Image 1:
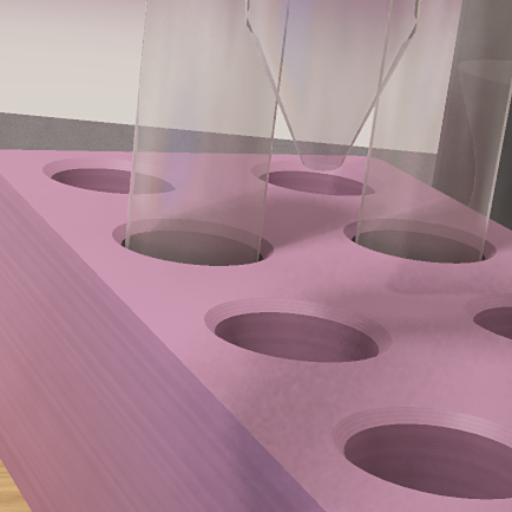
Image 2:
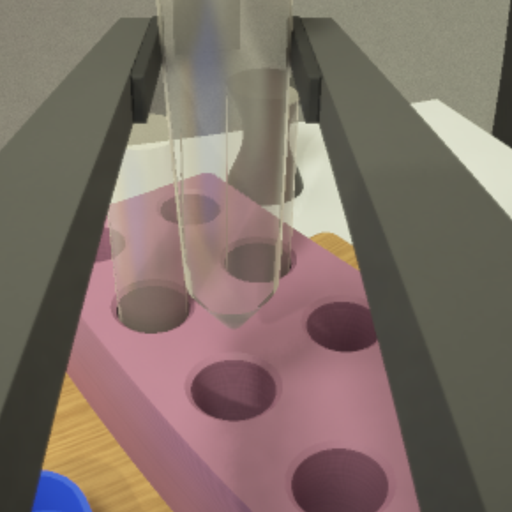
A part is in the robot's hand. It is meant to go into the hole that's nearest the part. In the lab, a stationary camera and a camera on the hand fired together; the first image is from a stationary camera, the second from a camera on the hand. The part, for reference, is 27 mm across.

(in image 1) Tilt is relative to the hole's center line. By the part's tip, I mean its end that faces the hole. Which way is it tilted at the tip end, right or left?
right
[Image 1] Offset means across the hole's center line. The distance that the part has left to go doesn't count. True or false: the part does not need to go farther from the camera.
True
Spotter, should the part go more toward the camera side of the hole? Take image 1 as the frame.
Yes
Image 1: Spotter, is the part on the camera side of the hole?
No
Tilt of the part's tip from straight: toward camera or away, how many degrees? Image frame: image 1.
Away, 14°
